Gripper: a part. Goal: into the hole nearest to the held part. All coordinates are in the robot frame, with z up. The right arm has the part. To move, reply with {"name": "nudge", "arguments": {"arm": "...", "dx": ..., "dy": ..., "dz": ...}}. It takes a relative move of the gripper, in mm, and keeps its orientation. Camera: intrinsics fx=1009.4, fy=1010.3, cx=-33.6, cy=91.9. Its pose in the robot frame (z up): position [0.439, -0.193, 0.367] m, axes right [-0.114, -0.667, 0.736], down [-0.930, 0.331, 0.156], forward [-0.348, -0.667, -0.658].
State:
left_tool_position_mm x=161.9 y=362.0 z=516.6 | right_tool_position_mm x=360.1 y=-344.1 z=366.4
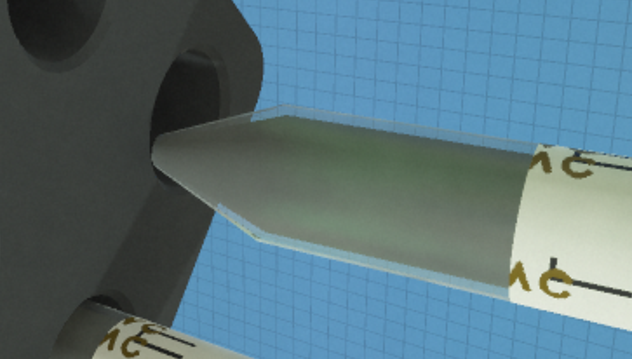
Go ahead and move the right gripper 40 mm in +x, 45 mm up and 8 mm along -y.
{"name": "nudge", "arguments": {"arm": "right", "dx": 40.0, "dy": -8.0, "dz": 45.0}}

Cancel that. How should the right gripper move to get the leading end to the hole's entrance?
{"name": "nudge", "arguments": {"arm": "right", "dx": -1.4, "dy": -17.7, "dz": -3.7}}
